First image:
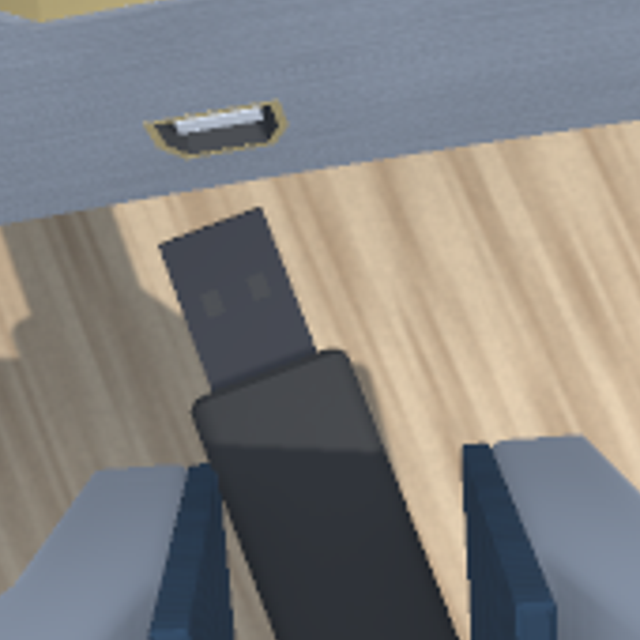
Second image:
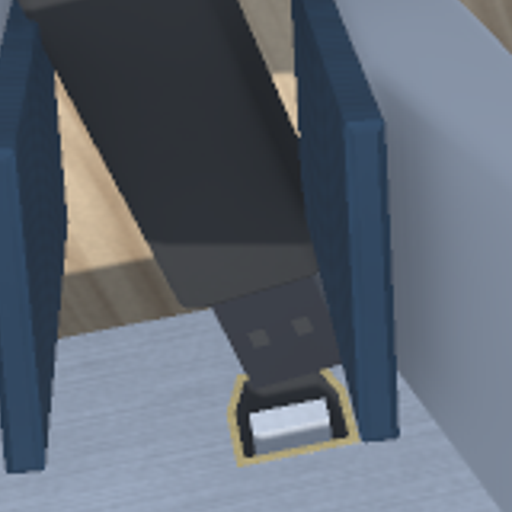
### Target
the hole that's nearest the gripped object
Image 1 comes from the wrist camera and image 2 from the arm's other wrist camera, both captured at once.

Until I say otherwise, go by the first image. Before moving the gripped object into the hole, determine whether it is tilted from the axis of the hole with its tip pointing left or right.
left
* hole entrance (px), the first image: (220, 132)
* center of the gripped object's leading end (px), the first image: (212, 237)
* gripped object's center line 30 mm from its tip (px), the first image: (357, 618)
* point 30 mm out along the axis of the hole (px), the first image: (272, 525)
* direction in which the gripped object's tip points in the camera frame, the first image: [-0.37, -0.92, 0.12]
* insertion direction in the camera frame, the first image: [-0.15, -0.98, 0.14]
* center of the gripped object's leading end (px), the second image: (298, 342)
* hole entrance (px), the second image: (288, 410)
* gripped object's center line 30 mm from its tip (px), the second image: (169, 75)
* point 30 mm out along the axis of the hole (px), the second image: (252, 142)
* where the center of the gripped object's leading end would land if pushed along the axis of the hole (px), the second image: (307, 409)
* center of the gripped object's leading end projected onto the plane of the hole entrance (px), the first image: (199, 133)
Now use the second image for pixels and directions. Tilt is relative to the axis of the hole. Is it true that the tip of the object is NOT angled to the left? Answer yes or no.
yes
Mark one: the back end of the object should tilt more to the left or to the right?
right
